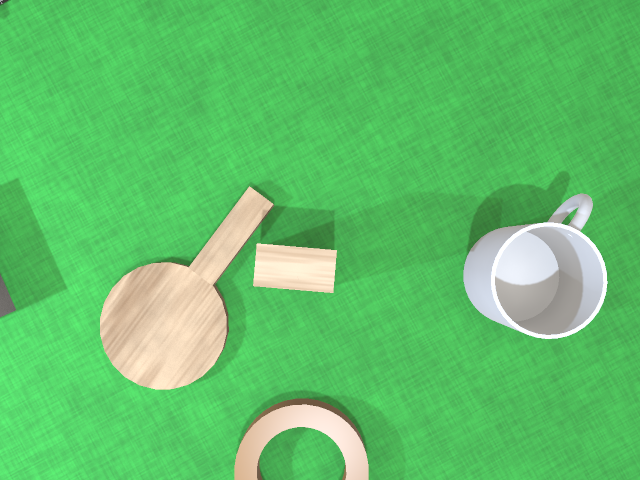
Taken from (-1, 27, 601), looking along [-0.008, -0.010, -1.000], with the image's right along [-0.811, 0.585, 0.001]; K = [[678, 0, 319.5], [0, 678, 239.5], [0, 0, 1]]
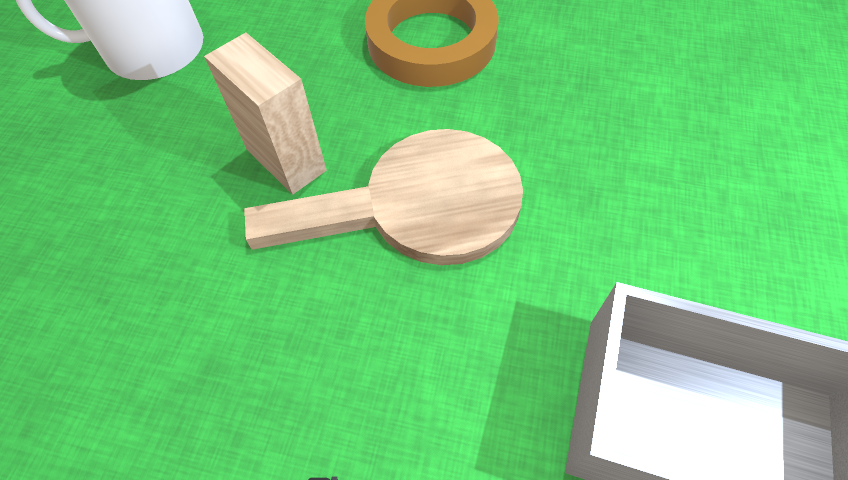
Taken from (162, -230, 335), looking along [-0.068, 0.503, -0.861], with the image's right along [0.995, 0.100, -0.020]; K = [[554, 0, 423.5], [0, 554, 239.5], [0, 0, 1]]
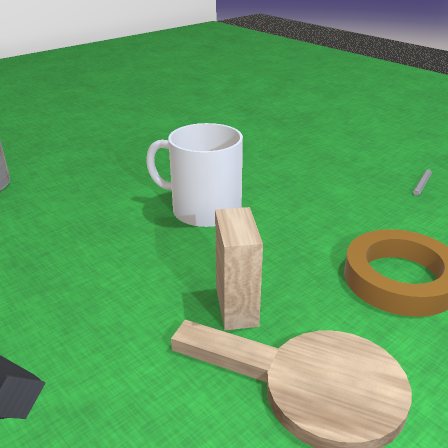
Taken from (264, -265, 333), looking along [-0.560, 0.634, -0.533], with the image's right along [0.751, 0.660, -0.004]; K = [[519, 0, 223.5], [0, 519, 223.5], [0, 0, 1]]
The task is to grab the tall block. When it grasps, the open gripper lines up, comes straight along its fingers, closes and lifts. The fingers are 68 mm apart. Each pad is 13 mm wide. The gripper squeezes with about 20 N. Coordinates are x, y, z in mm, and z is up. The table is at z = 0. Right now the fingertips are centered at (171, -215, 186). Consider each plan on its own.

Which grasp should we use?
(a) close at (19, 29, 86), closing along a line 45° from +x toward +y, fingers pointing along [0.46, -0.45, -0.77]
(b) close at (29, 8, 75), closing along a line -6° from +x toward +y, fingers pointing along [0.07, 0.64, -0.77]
(a)

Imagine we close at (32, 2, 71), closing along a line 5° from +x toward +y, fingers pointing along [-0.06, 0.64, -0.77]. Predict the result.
It slips out as the fingers close.

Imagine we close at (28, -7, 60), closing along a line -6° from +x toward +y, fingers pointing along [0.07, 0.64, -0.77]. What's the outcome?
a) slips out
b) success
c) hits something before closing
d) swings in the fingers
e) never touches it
a
